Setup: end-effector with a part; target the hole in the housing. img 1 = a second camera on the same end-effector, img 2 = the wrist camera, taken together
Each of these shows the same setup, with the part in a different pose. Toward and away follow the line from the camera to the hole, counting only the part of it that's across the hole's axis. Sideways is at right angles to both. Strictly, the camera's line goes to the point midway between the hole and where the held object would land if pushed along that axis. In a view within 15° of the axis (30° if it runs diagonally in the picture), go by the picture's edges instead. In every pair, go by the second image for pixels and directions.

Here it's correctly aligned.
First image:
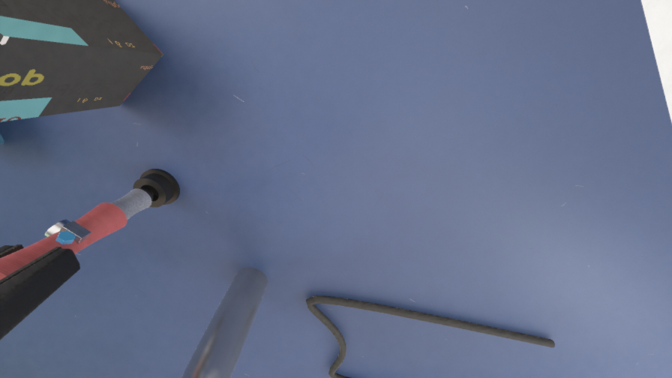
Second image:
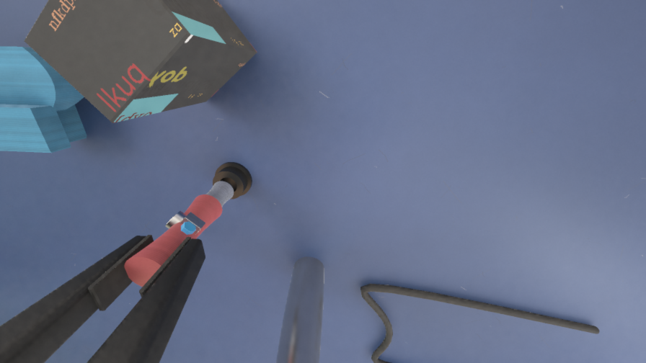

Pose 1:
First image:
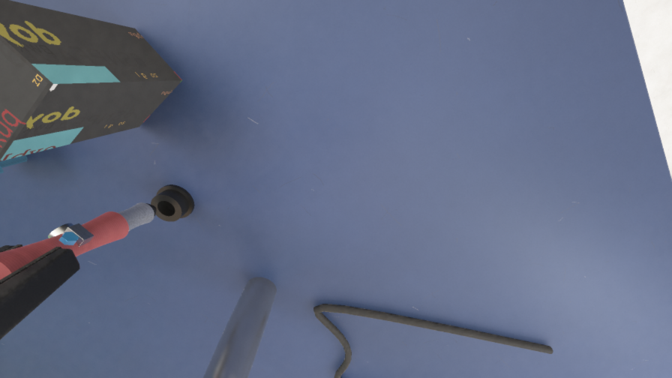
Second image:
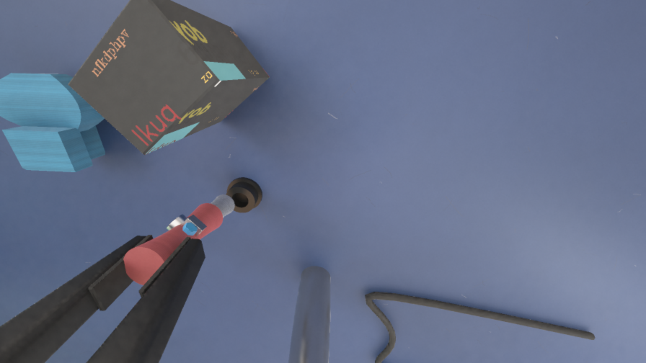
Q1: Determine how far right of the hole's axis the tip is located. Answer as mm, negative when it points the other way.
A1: -4.7

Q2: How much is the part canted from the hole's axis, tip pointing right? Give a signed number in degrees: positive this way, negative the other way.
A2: 6
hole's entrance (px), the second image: (240, 200)
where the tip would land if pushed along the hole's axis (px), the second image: (231, 197)
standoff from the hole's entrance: 3.5 mm

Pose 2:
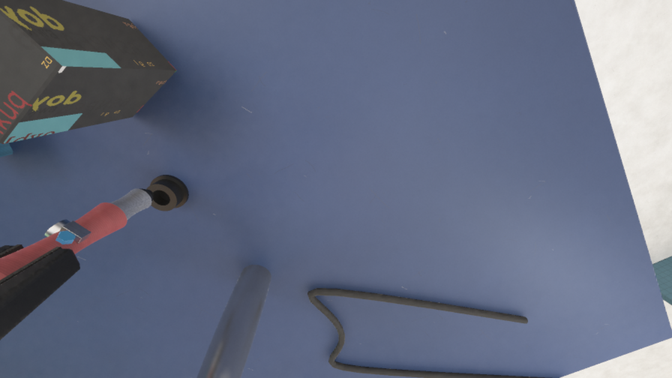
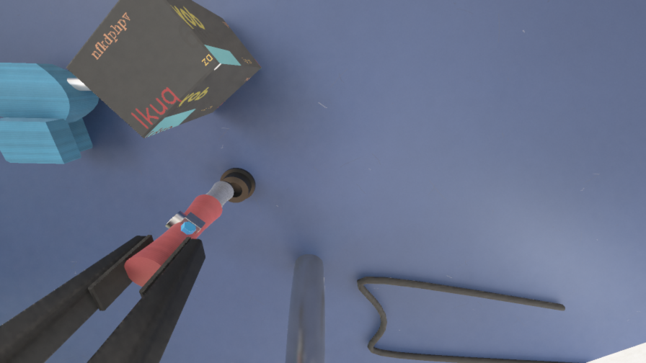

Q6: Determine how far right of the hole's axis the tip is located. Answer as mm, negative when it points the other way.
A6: -4.0

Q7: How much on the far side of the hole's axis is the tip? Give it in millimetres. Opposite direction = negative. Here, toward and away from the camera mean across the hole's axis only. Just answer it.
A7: -4.7

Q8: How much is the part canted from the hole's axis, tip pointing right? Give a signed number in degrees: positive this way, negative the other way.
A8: 3
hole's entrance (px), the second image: (233, 190)
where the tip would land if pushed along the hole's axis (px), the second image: (232, 180)
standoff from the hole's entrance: 6.9 mm

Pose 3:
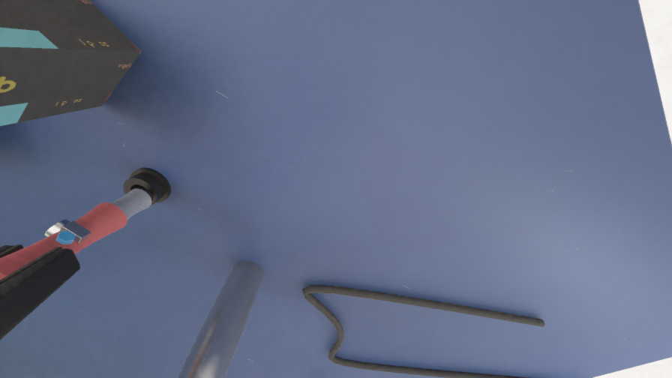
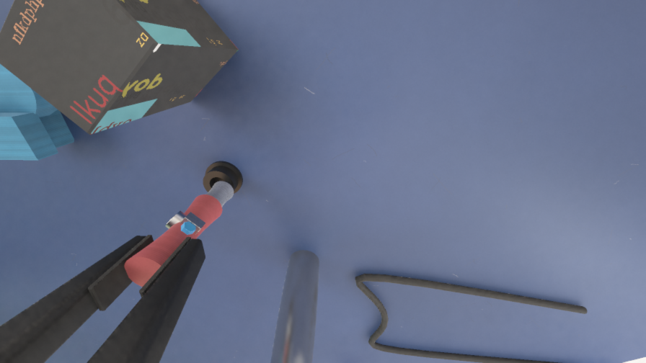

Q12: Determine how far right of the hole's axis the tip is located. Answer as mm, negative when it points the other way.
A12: 4.1

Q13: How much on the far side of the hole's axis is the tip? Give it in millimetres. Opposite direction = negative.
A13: -3.8

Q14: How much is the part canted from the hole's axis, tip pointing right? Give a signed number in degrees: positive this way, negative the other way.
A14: 3
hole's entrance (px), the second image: (218, 185)
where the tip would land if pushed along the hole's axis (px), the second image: (228, 185)
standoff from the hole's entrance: 0.6 mm

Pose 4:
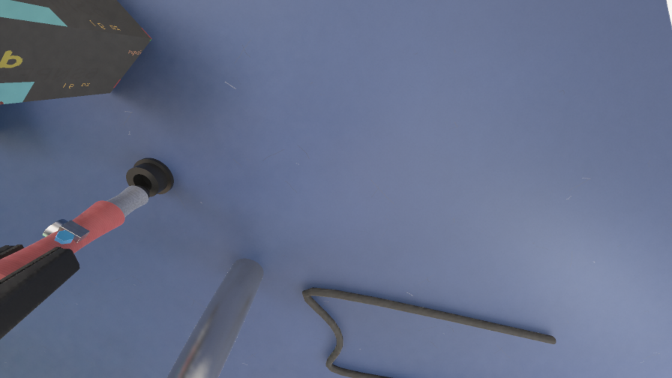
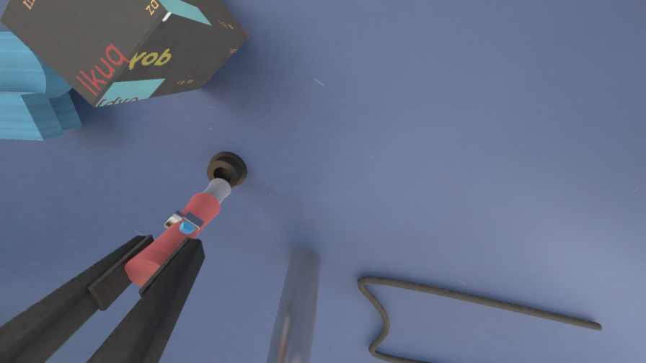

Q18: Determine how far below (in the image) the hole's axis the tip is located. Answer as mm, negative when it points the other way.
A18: 3.6

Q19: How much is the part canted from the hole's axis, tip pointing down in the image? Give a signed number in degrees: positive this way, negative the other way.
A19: -2
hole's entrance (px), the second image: (222, 175)
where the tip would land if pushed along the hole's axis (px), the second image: (225, 181)
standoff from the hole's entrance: 1.1 mm
